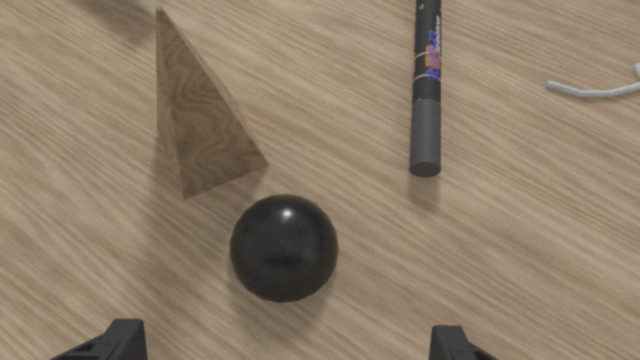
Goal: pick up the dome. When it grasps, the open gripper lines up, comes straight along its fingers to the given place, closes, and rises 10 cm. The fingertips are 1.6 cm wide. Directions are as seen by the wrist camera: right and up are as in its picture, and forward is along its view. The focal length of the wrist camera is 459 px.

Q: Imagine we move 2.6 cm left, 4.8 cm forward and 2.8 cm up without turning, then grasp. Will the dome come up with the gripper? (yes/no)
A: no

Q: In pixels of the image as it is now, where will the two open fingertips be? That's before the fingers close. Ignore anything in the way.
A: (128, 238) and (341, 242)

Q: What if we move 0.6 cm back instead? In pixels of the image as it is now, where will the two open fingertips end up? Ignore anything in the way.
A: (139, 350) and (433, 356)

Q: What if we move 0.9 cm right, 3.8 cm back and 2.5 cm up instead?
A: (126, 294) and (504, 302)

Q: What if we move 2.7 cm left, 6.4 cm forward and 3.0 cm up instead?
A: (141, 229) and (338, 233)

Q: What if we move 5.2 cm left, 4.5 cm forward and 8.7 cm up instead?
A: (64, 100) and (281, 104)

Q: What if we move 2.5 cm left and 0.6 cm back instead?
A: (58, 349) and (353, 356)

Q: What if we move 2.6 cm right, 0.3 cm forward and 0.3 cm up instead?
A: (227, 330) and (504, 336)

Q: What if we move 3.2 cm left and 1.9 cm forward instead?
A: (78, 324) and (328, 329)
